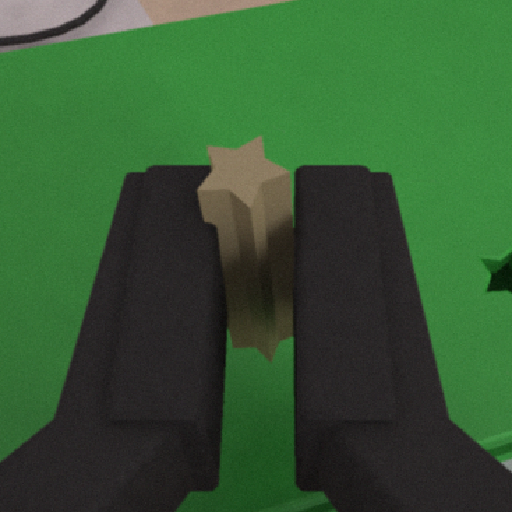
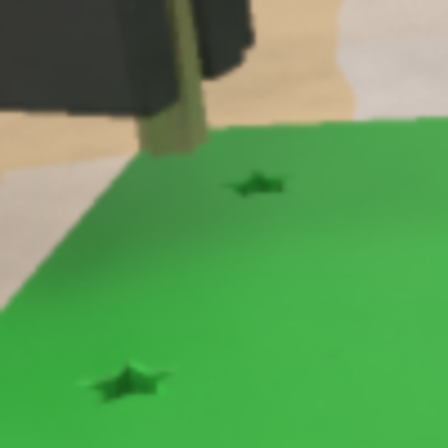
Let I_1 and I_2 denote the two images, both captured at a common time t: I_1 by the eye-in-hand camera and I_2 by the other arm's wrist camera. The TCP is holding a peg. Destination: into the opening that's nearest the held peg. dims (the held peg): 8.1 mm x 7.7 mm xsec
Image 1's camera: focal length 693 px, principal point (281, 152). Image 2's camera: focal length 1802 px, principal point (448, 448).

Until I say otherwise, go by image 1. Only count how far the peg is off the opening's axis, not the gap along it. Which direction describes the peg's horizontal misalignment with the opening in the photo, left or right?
Right

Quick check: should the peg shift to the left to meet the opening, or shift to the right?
It should shift to the left.

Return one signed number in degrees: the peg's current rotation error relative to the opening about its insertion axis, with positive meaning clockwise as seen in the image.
3.9

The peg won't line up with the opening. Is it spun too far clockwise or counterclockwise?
It's spun 3.9° too far clockwise.

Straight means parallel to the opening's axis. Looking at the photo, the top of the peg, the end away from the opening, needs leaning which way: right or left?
right
